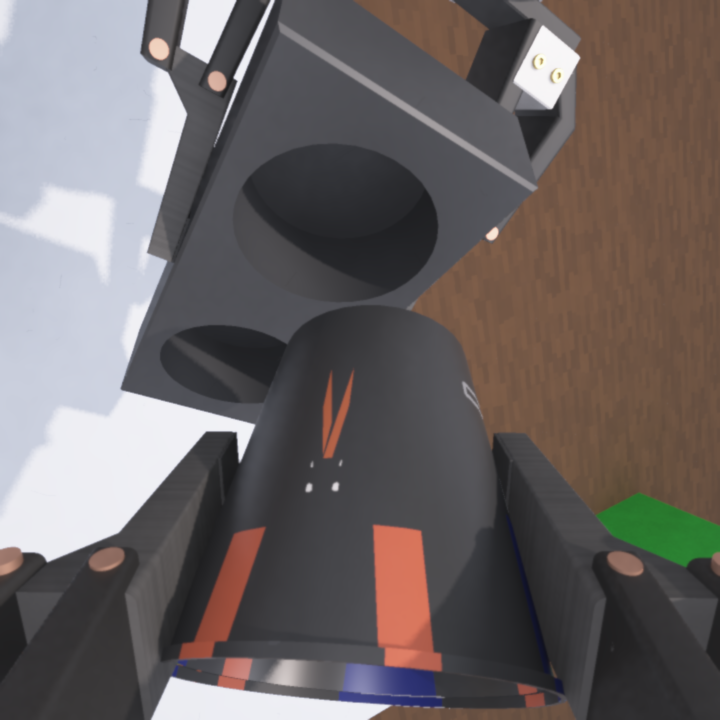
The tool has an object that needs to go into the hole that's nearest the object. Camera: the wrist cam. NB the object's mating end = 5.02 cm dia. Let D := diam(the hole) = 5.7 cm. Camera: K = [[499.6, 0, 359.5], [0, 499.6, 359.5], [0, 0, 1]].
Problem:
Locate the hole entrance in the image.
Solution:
(336, 236)
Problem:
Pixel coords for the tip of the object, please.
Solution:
(374, 367)
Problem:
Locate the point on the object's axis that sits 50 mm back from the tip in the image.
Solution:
(364, 550)
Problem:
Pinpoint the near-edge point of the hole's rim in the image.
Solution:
(333, 143)
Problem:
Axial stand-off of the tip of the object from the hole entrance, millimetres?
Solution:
31.0 mm
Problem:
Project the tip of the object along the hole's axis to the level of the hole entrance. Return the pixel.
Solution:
(374, 284)
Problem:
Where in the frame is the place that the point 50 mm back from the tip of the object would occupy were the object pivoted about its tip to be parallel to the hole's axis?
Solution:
(376, 555)
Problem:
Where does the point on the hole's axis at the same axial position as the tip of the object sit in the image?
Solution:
(331, 323)
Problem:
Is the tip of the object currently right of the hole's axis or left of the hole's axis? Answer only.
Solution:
right
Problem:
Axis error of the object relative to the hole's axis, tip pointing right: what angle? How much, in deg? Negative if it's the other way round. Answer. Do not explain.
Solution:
3
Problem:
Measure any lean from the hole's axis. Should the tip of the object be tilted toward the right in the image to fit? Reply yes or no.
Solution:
no
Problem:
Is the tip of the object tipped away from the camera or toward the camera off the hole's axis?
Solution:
away
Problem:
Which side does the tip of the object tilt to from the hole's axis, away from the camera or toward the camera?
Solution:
away
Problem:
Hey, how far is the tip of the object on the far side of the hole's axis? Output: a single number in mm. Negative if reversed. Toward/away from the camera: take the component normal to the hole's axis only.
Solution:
19.7
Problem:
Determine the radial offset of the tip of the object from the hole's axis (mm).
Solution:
22.9 mm
